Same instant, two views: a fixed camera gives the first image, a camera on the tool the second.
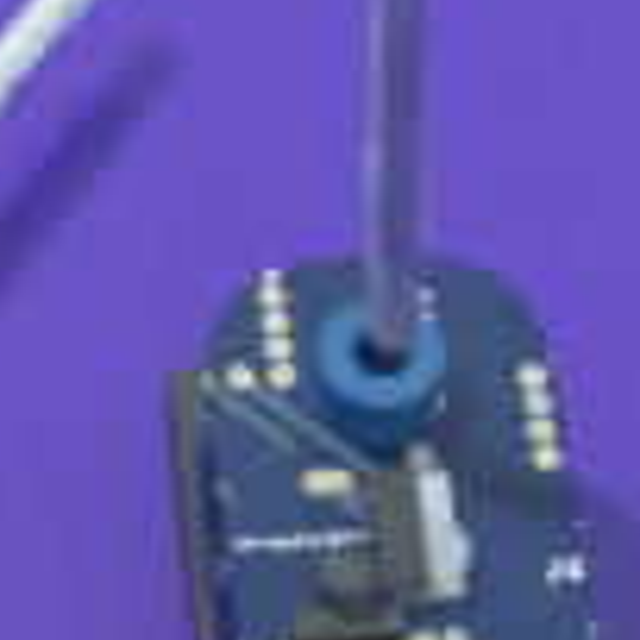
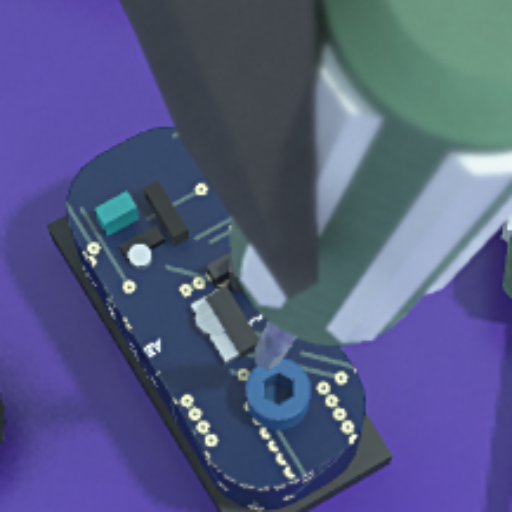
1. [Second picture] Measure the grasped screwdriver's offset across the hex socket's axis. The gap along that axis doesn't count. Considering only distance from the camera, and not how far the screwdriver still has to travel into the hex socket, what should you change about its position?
Move it closer to the camera

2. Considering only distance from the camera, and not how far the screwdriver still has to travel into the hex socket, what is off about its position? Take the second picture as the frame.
It is too far from the camera

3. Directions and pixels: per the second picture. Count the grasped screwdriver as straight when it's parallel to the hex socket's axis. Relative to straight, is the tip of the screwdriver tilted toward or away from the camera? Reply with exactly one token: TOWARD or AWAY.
AWAY

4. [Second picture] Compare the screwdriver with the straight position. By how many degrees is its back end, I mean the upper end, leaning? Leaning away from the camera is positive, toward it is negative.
-6°

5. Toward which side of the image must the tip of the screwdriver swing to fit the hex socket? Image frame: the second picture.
Right

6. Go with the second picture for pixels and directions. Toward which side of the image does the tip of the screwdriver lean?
Left

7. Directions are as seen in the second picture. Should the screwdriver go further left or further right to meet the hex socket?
right
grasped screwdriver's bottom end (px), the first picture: [395, 334]
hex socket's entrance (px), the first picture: [381, 349]
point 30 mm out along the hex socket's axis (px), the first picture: [413, 117]
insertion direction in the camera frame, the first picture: [-0.01, 0.53, 0.84]
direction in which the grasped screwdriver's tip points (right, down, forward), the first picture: [0.05, 0.66, 0.75]
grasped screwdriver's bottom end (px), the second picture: [266, 356]
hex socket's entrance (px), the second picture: [278, 387]
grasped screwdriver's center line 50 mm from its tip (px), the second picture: [320, 263]
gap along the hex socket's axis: 7 mm
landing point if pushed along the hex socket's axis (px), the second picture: [267, 371]
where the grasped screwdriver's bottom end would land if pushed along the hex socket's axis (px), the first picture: [388, 383]

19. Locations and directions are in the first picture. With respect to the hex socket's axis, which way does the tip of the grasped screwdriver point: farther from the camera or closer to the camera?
closer
